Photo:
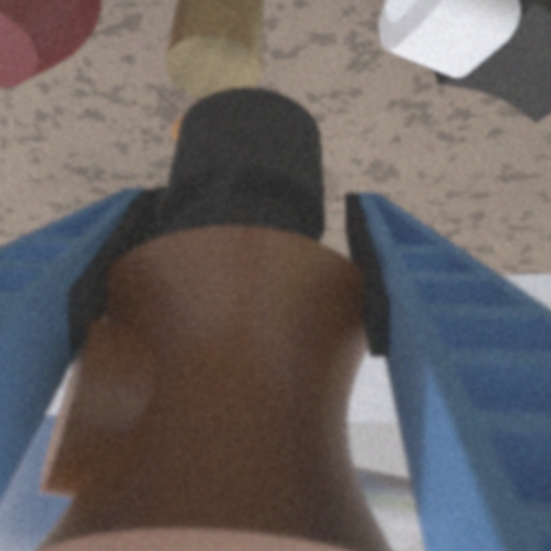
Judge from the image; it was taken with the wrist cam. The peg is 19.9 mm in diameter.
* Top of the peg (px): [212, 69]
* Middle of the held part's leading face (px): [249, 140]
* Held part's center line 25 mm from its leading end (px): [241, 254]
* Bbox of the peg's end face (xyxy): [164, 35, 261, 99]
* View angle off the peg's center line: 49 degrees
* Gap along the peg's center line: 16 mm
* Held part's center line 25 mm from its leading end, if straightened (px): [241, 268]
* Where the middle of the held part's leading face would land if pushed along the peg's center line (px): [253, 74]
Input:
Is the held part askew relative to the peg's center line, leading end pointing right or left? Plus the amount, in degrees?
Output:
1 degree right
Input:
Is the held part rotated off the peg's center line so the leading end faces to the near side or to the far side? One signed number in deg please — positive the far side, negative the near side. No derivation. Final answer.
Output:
10
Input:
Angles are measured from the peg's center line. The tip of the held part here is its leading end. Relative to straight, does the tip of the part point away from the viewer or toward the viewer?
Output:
away
